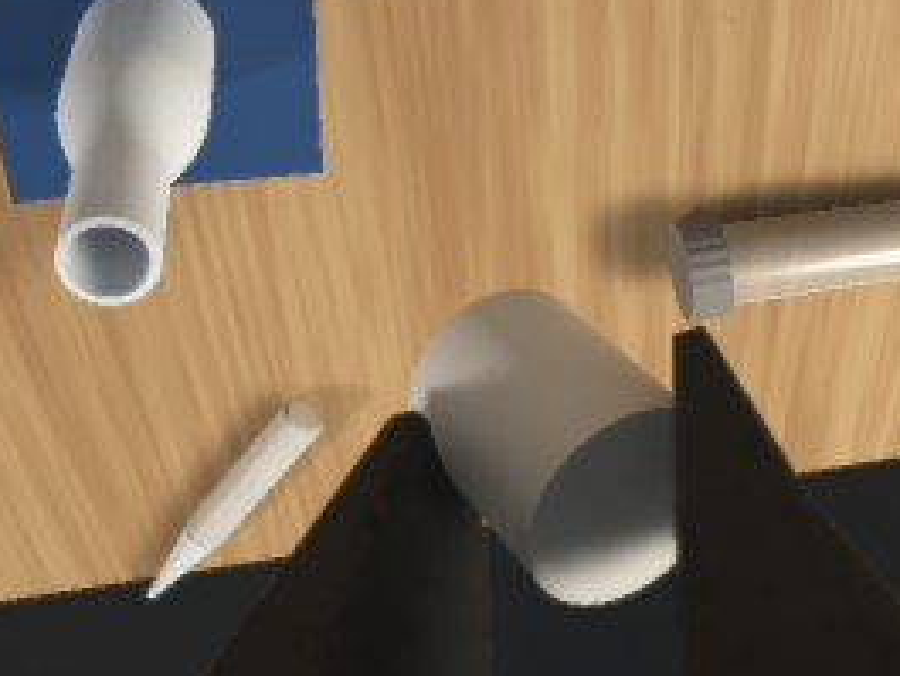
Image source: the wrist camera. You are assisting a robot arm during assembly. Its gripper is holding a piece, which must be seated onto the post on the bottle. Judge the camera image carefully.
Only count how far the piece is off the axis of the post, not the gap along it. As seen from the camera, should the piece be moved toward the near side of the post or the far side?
far

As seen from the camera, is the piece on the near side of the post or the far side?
near

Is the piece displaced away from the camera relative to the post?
No

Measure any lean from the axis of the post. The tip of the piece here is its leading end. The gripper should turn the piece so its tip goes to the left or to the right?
So the tip goes to the right.

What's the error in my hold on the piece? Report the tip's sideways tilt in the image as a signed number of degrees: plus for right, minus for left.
-18.3°

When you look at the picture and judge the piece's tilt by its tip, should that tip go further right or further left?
The tip should go further right.

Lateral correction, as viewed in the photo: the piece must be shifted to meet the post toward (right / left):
Left

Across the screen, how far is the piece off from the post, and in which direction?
35.8 mm to the right

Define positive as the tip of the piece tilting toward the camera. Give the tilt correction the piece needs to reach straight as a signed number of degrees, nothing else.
11.3

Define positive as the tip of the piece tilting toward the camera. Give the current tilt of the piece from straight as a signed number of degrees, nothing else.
-11.3
